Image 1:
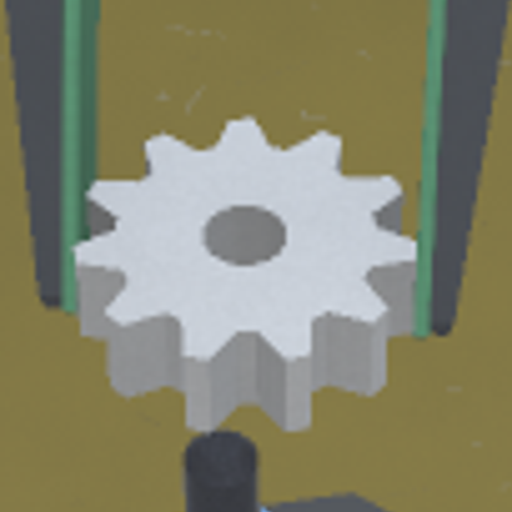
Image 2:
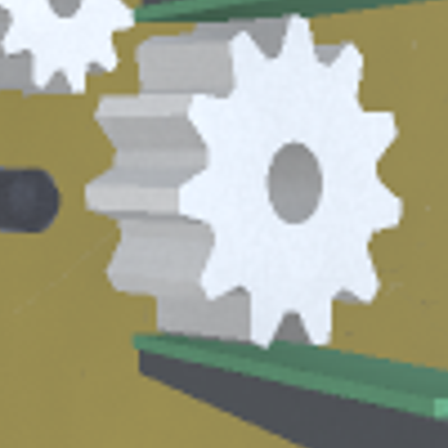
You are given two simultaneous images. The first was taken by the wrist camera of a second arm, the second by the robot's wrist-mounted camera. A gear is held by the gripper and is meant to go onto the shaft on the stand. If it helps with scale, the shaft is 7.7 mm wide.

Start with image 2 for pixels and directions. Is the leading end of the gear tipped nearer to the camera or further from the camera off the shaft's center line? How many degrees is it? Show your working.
If it were straight, the gear would be seen about 53° from end-on
It's seen about 53° from end-on
Its tail end leans 53 - 53 = 0°
So: 0°

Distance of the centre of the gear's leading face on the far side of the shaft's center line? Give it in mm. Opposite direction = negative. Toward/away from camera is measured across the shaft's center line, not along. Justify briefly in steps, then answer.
Image 2: leading end at (199, 181), shaft at (47, 201)
Image 1: leading end at (245, 308), shaft at (220, 446)
Let g be the gap along the axis, d the offset away from image 2's camera, and s the offset downward in image 2
s ≈ -2.6 mm
In image 2 it looks 13.9 mm out along the axis: 0.75 g + 0.66 d + 0.01 s = 13.9
In image 1 it looks 13.1 mm out along the axis: 0.65 g - 0.75 d + 0.1 s = 13.1
Solving: g = 19.4 mm, d = -1.0 mm
So: -1.0

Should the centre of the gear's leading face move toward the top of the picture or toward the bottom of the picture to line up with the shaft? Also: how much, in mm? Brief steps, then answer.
Leading end at (199, 181), shaft at (47, 201)
Gap along the axis ≈ 19.4 mm
Pushed straight on, it lands at (41, 177)
Its miss has a component of 23.2 px toward the top of the picture
Scale that way ≈ 8.77 px/mm
Offset = 23.2 / 8.77 = 2.6 mm
So: 2.6 mm down

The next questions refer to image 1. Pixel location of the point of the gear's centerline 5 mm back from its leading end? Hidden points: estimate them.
(245, 271)

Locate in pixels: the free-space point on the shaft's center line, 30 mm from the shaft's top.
(215, 235)

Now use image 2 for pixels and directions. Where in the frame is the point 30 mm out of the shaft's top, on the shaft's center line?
(309, 211)

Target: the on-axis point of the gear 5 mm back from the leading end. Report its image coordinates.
(246, 182)

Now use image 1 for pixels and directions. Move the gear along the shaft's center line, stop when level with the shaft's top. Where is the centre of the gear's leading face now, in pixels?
(248, 441)
